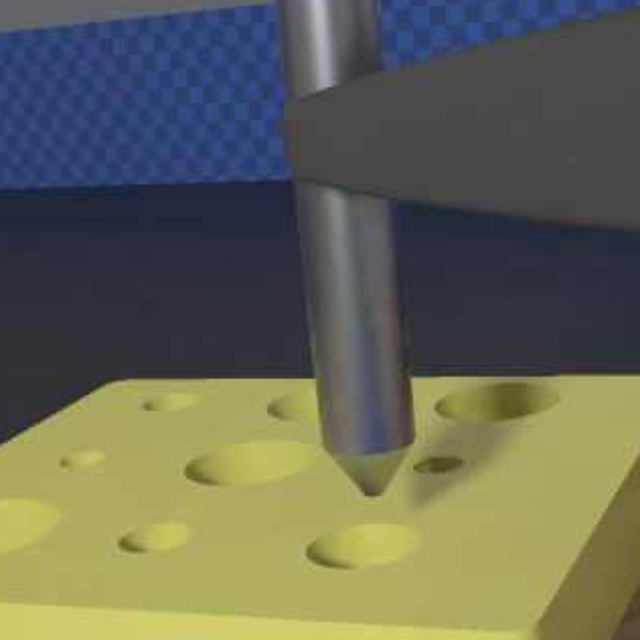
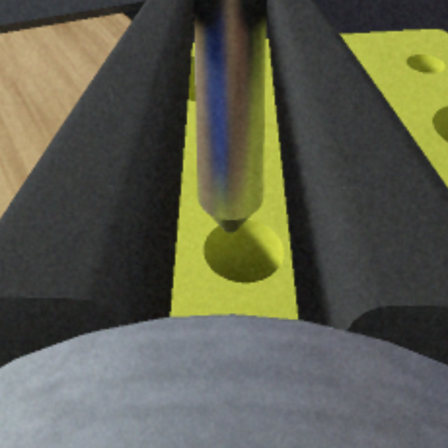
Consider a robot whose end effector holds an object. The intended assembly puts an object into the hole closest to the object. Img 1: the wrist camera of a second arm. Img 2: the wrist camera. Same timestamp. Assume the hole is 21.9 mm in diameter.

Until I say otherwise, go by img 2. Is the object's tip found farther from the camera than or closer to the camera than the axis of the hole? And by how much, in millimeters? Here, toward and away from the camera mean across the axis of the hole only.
Closer, 6 mm
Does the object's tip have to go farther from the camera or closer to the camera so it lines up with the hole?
Farther
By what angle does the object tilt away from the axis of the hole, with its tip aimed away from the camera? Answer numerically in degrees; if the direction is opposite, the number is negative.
+1
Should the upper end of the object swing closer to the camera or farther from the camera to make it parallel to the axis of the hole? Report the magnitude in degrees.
Farther, 1°
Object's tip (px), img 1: (373, 493)
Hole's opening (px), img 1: (363, 545)
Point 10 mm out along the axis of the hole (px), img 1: (356, 495)
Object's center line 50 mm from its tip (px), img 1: (347, 217)
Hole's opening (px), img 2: (243, 249)
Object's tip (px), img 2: (230, 227)
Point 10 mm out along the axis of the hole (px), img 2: (243, 218)
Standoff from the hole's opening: 12 mm
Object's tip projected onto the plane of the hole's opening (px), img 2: (230, 266)
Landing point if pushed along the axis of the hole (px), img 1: (381, 555)
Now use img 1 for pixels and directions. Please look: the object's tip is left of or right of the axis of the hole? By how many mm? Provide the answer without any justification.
Right, 3 mm
